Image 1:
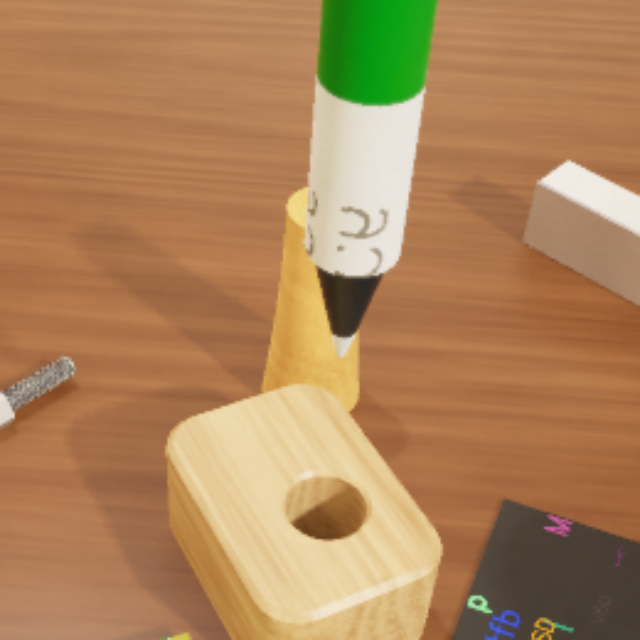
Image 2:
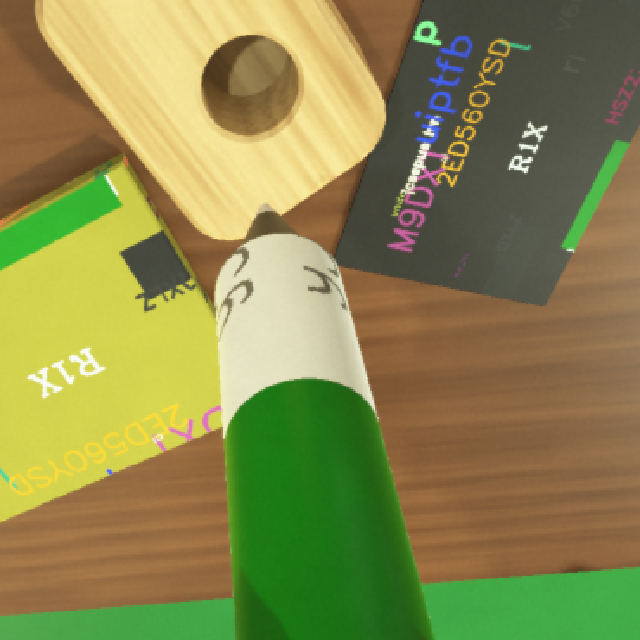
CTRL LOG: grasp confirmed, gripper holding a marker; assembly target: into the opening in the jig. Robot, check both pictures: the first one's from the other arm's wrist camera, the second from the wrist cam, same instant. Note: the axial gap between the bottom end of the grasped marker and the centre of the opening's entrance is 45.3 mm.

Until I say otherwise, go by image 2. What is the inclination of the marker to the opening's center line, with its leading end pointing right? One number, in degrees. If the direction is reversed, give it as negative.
0

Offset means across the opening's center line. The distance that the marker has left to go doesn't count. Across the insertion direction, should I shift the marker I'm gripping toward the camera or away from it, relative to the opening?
I should shift it toward the camera.

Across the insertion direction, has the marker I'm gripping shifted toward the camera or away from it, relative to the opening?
It has shifted away from the camera.

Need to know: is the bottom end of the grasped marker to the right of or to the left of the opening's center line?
Left

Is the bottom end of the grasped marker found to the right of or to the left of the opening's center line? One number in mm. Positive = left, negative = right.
+0.7

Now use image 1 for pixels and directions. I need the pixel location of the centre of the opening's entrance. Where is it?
[326, 504]

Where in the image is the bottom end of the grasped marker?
[340, 354]

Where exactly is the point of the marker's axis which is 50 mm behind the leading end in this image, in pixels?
[367, 111]

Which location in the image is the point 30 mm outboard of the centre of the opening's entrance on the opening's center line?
[337, 405]

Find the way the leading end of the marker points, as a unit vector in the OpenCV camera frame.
[-0.04, 0.66, 0.75]

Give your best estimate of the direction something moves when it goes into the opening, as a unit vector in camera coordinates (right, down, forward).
[-0.04, 0.66, 0.75]

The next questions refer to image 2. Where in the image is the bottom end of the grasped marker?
[264, 208]

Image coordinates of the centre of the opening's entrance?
[249, 88]

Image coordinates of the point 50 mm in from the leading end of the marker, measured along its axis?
[296, 409]

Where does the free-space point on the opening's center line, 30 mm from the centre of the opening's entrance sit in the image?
[260, 153]

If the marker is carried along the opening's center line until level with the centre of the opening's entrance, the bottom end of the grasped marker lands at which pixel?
[247, 99]

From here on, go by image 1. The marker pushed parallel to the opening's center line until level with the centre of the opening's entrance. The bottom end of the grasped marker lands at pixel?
[323, 511]

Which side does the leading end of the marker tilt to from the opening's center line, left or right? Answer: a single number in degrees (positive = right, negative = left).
0
